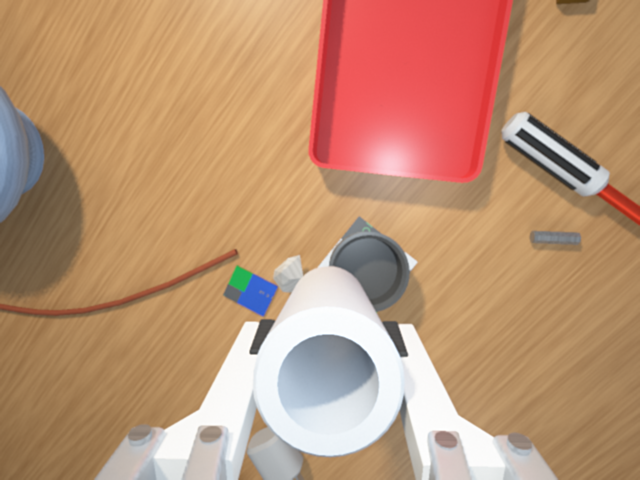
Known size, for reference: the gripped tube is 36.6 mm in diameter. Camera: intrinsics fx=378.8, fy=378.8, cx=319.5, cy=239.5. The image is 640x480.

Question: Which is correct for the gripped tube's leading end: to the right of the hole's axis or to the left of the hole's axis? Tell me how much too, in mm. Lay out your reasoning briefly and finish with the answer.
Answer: Tip at [328, 303], hole at [369, 272]
Gap along the axis ≈ 33.2 mm
Pushed straight in, it lands at [328, 291]
Its miss has a component of 40.3 px to the left
Scale that way ≈ 1.72 px/mm
Offset = 40.3 / 1.72 = 23.4 mm
=> Left, 23.4 mm

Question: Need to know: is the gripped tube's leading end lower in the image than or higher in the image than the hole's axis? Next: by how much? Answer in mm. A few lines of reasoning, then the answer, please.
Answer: Tip at [328, 303], hole at [369, 272]
Gap along the axis ≈ 33.2 mm
Pushed straight in, it lands at [328, 291]
Its miss has a component of 19.5 px toward the bottom of the picture
Scale that way ≈ 1.71 px/mm
Offset = 19.5 / 1.71 = 11.4 mm
=> Lower, 11.4 mm

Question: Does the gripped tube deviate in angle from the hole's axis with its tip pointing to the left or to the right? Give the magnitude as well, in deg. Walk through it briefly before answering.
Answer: Tip at [328, 303]
50 mm back along its center line: [328, 330]
If it were straight, that would be at [328, 330]
The difference has a component of 0.2 px to the right
At about 2.76 px/mm, that's 0.2 / 2.76 = 0.1 mm
Its tail end leans asin(0.1 / 50) = 0° that way
=> 0°

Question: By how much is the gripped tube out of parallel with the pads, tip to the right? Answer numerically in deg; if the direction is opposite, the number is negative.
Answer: 0
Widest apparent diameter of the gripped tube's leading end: 74 px
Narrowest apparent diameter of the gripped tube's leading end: 73 px
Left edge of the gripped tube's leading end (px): [291, 302]
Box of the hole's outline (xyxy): [335, 238, 403, 306]
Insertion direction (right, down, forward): [0.03, -0.03, 1.00]
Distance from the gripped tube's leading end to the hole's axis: 26.0 mm
